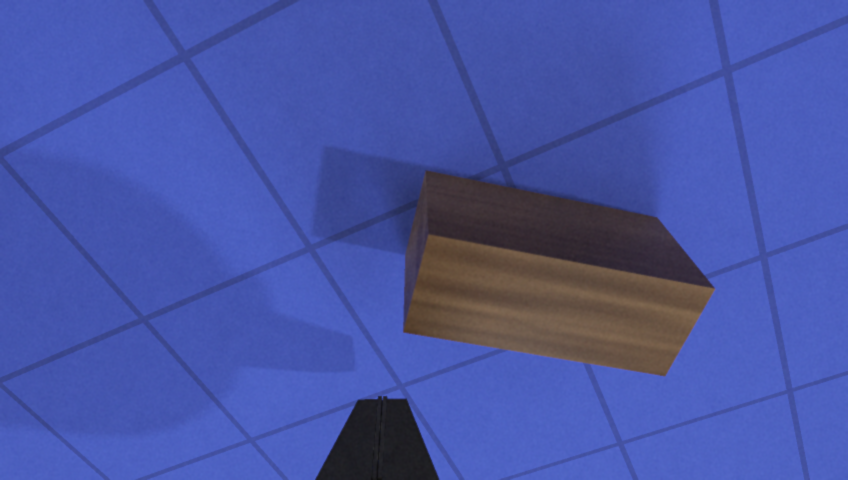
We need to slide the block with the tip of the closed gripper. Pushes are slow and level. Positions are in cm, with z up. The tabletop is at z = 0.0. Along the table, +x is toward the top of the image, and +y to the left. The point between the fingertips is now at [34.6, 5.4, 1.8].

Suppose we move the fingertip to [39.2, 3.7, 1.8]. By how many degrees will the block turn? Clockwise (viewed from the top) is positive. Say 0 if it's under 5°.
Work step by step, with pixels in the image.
The push goes from [383, 413] to [458, 253].
In the image, it goes mostly up.
The center of mass is at [541, 269]. Projected to the push's height, it's at [544, 278].
The push's line passes left of the center of mass.
Pushing up, left of the center of mass, turns it clockwise.
Answer: 33
